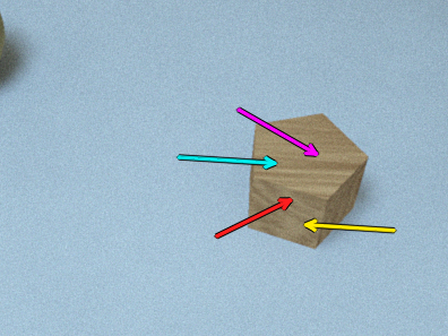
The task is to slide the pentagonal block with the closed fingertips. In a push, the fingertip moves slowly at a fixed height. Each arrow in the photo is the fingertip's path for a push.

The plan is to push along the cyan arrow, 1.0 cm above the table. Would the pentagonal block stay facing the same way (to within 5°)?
No
